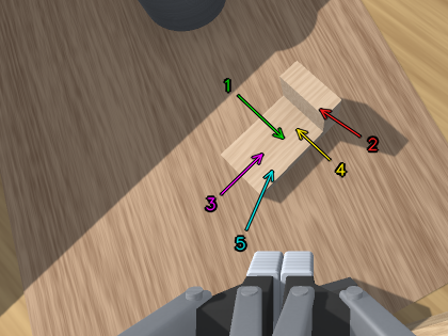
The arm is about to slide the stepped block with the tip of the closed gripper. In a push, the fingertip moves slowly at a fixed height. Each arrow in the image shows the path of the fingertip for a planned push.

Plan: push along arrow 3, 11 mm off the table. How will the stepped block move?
It slides along with almost no turn.
